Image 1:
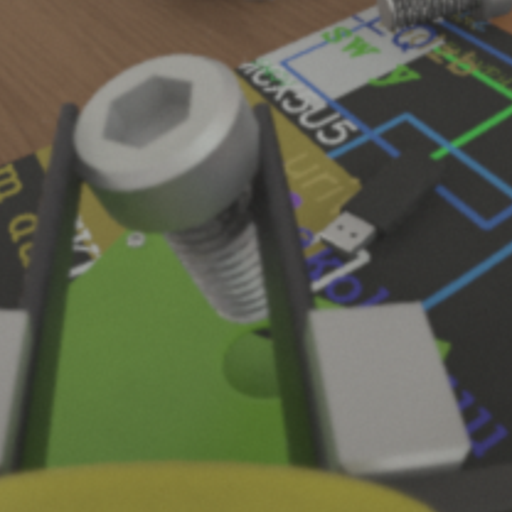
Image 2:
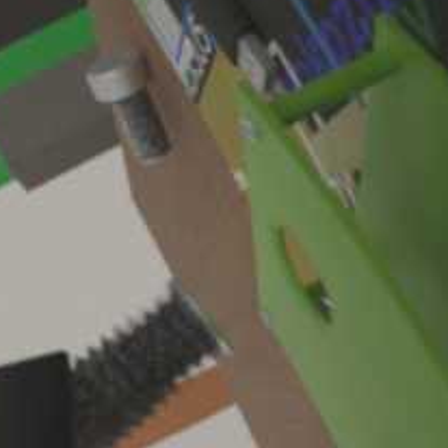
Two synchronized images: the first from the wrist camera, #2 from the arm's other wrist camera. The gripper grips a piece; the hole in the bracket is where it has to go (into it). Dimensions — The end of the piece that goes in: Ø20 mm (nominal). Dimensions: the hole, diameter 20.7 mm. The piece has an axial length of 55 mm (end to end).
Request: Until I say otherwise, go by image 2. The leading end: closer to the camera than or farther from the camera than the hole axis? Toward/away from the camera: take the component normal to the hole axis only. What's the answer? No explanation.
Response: farther
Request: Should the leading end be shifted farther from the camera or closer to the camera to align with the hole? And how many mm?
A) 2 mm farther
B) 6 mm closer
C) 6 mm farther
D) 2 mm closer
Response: B
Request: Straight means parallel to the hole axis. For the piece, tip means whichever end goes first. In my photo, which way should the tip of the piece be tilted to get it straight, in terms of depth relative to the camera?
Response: Away from the camera
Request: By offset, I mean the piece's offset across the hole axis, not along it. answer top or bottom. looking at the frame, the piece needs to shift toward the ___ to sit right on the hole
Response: bottom
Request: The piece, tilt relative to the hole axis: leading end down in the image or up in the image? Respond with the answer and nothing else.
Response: up
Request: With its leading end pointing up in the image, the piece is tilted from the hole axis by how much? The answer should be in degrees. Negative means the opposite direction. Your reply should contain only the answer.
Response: 13
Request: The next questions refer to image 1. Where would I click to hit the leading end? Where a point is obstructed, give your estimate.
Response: [253, 285]
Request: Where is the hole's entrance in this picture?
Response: [268, 358]
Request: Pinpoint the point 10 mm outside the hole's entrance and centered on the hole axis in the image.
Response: [263, 333]
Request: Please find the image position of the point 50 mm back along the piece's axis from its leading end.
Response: [159, 130]
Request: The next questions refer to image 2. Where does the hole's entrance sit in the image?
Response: [301, 277]
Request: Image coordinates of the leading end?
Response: [203, 313]
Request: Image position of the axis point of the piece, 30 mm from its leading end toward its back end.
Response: [85, 411]
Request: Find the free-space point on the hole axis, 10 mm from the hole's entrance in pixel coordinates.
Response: [256, 302]
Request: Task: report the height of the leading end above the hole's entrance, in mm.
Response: 19 mm
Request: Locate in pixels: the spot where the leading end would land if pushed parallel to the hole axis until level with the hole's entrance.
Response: [289, 268]
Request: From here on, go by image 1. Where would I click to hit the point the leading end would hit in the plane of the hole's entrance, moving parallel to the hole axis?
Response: [263, 337]
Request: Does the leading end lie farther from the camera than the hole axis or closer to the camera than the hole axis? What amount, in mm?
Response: farther, 6 mm
